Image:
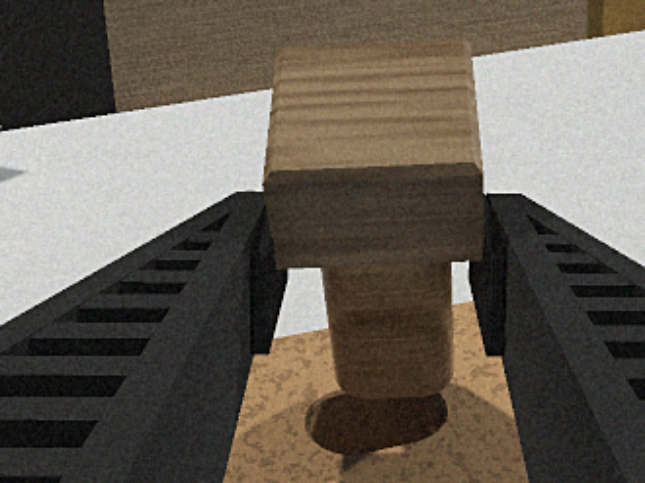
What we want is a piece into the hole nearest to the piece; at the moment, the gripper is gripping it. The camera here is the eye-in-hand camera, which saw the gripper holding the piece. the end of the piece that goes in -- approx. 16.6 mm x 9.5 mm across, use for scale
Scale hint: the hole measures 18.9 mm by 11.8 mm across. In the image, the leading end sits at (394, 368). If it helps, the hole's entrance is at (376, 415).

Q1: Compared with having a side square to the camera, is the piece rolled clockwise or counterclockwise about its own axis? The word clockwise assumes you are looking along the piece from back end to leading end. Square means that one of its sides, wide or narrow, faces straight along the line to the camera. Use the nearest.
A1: clockwise

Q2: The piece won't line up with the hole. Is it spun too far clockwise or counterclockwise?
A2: It's spun 17° too far clockwise.

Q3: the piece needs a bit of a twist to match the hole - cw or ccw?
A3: ccw

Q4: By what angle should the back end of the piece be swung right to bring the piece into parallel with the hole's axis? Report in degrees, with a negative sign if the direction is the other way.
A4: 4

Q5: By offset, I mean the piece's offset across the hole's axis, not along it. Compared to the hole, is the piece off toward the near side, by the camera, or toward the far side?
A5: Toward the far side, 4 mm.

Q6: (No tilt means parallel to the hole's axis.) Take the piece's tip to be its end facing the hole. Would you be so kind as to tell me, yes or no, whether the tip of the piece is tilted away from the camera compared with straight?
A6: Yes

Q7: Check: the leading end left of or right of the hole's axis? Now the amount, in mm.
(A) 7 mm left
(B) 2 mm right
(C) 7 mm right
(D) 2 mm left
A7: B
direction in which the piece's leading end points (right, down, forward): [0.05, 0.77, 0.64]
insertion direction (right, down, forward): [-0.02, 0.89, 0.46]
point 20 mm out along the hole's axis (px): (377, 297)
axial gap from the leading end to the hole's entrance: 5 mm
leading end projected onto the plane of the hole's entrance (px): (393, 394)
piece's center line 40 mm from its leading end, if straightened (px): (399, 114)
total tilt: 13 degrees
